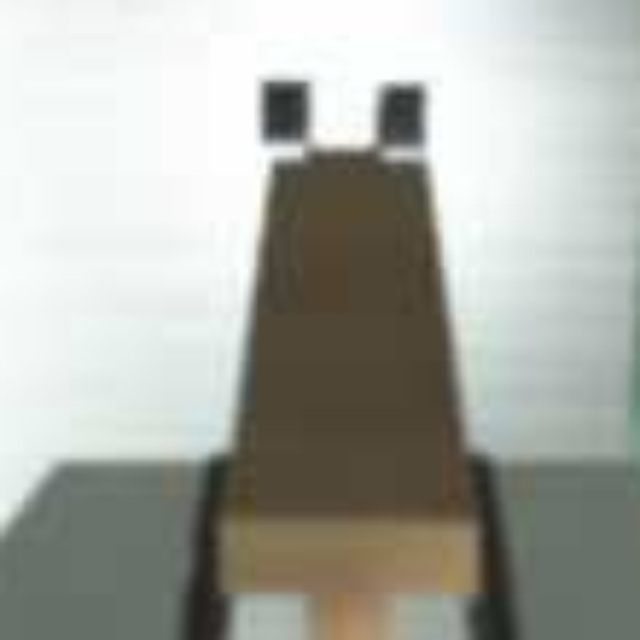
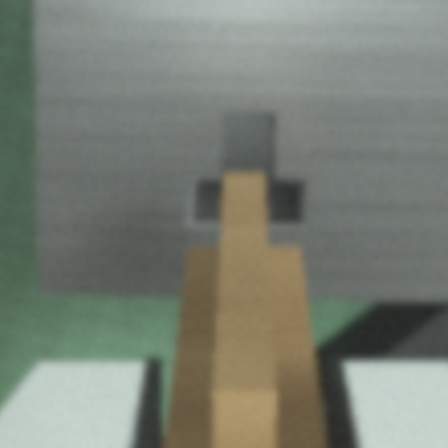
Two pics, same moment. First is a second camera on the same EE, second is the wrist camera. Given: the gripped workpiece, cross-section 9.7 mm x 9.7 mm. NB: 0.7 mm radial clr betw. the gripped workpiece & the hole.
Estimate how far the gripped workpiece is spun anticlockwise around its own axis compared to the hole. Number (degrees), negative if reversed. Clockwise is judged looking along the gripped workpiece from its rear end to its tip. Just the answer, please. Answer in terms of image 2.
1
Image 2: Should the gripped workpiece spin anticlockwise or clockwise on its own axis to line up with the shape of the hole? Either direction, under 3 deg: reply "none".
none
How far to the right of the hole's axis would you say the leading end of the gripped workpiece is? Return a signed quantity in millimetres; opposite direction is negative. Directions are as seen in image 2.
-0.5
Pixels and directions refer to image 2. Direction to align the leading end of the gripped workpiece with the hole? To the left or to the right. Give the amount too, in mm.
Right, 0.5 mm
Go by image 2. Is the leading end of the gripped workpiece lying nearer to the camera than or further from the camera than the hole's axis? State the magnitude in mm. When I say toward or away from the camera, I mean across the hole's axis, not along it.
Further, 0.7 mm
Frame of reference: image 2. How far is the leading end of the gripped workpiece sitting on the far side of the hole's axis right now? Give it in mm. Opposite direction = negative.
0.7
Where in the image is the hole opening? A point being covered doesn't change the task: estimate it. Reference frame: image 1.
(342, 159)
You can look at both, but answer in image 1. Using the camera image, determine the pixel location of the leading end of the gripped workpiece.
(349, 231)
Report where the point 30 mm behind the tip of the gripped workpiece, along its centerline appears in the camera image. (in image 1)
(349, 518)
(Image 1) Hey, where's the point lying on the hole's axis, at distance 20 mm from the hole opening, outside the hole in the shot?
(341, 288)
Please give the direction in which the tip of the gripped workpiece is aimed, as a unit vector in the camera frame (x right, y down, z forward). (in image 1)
[0.00, -0.24, 0.97]
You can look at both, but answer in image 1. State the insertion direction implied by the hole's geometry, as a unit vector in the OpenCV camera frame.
[0.00, -0.24, 0.97]
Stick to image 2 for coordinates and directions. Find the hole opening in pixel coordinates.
(248, 170)
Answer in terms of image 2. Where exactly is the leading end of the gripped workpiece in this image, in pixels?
(244, 227)
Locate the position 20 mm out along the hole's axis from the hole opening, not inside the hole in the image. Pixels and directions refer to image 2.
(249, 246)
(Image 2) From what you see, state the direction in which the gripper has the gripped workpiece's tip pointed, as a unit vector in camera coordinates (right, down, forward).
[0.00, -0.16, 0.99]
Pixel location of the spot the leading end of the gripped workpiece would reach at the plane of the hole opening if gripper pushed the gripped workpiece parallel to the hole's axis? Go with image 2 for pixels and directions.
(243, 177)
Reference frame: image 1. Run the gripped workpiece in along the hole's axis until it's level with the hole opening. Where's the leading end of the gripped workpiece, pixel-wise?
(349, 149)
